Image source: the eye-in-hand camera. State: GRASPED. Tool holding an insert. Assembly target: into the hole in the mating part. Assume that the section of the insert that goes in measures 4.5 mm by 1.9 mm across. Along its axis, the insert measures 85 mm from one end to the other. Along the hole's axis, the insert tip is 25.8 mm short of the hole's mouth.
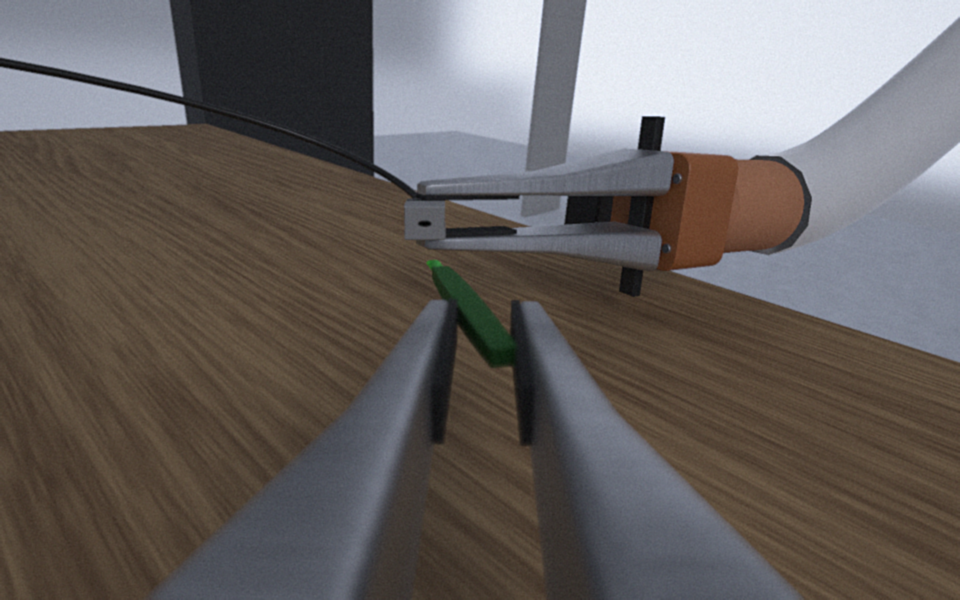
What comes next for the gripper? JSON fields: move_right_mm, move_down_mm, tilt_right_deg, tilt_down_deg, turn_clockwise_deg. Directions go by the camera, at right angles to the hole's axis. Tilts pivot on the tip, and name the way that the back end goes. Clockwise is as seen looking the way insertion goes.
{"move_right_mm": -3.2, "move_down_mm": -8.3, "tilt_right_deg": -10, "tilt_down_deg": 2, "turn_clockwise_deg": 0}

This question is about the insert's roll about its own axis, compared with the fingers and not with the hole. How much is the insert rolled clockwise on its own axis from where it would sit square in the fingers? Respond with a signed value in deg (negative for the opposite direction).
0

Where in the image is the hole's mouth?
(424,223)

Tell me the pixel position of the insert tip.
(432,262)

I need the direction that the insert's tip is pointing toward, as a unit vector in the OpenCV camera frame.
[-0.24, -0.28, 0.93]

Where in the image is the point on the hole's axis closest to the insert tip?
(422,237)

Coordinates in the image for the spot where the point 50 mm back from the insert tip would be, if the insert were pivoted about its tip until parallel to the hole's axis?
(429,312)

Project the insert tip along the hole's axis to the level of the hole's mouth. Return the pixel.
(434,245)
